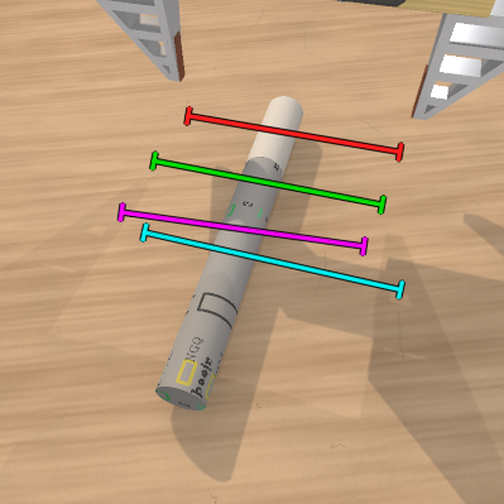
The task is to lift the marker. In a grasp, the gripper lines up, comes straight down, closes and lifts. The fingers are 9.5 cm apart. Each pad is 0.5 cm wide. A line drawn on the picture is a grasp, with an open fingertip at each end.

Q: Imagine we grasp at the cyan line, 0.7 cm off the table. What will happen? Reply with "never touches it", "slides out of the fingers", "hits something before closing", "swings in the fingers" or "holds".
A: holds
